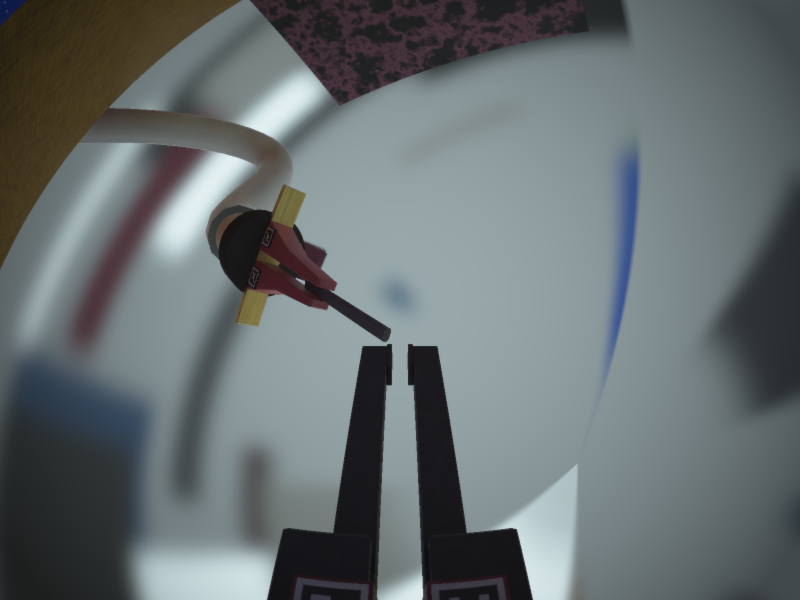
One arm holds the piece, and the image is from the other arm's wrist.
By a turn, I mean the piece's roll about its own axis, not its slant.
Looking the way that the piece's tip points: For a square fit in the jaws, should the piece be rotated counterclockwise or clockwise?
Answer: Counterclockwise

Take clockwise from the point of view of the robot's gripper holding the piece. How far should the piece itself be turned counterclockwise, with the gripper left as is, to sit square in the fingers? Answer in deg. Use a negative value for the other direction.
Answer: 13
